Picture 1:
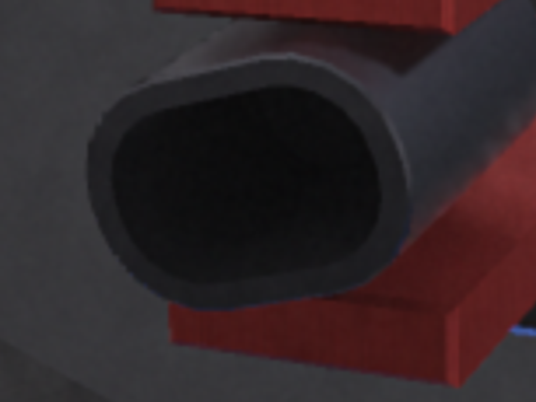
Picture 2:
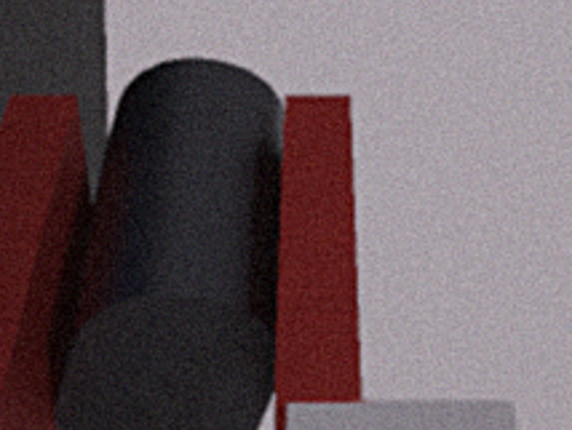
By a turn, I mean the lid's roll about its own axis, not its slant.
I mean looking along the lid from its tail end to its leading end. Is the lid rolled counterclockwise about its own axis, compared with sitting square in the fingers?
no
